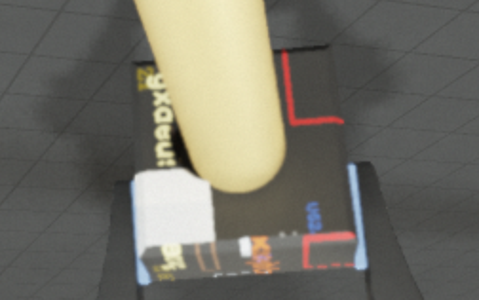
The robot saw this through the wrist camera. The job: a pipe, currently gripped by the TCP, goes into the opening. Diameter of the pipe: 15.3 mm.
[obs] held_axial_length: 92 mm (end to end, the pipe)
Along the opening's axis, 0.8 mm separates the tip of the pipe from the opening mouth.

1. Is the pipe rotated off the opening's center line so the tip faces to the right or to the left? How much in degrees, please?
2° right
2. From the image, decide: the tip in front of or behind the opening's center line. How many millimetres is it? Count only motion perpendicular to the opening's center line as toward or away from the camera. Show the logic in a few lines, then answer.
Tip at (237, 146), opening at (217, 132)
Gap along the axis ≈ 0.8 mm
Pushed straight in, it lands at (237, 148)
Its miss has a component of 18.9 px toward the viewer
Scale that way ≈ 5.91 px/mm
Offset = 18.9 / 5.91 = 3.2 mm
So: 3.2 mm in front
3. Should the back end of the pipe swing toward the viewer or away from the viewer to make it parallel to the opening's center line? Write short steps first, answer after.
If it were straight, the pipe would be seen about 18° from end-on
It's seen about 22° from end-on
Its back end leans 22 - 18 = 4° away from the viewer, so its tip points toward the viewer
So: Toward
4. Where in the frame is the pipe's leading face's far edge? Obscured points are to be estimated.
(229, 103)
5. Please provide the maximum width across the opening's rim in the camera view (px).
97
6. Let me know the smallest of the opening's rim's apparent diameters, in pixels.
92
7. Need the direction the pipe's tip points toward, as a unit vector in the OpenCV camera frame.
[0.18, 0.52, 0.84]
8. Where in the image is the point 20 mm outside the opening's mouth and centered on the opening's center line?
(208, 89)
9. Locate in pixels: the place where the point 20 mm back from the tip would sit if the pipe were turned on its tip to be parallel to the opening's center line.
(231, 104)
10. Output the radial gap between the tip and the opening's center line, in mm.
4.3
